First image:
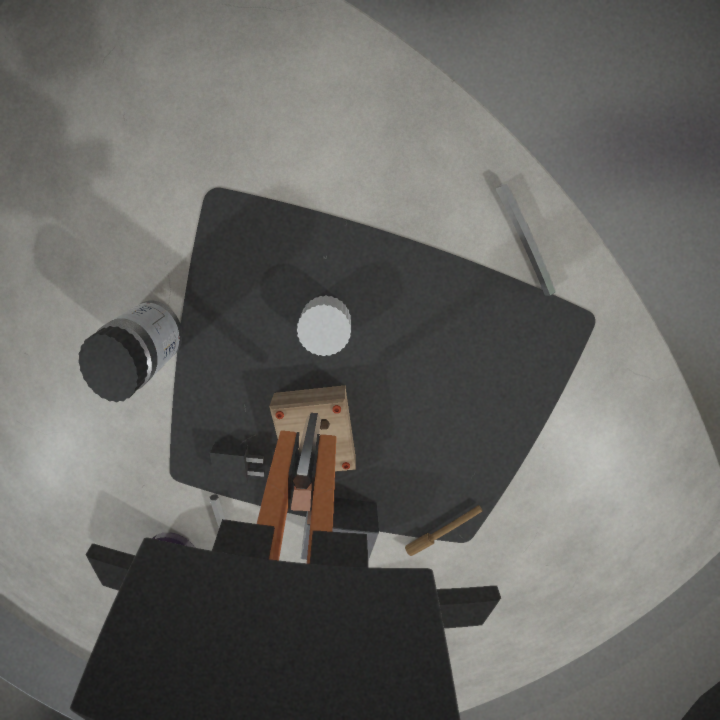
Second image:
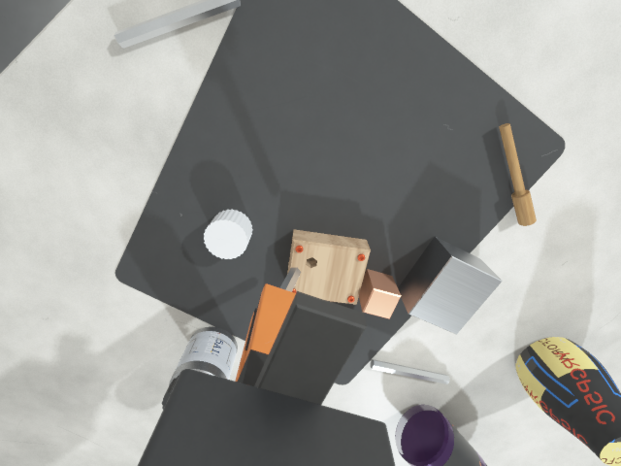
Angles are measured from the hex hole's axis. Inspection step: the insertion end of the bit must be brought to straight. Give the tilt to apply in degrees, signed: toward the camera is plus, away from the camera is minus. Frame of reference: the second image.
4°

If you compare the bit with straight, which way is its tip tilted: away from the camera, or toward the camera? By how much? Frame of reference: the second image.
Away from the camera, 4 degrees

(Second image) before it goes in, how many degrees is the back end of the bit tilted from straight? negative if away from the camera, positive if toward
+4°

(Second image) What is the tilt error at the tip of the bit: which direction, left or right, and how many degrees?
Right, 11°

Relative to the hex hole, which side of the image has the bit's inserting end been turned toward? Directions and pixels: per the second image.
Right

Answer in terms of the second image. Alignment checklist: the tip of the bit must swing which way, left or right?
left

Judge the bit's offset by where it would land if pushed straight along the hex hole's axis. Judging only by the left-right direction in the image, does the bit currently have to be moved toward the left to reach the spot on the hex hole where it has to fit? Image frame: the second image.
No

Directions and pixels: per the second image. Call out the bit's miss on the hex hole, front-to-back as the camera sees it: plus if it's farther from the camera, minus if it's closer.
+2.1 mm

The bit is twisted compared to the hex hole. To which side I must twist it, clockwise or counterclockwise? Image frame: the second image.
Counterclockwise
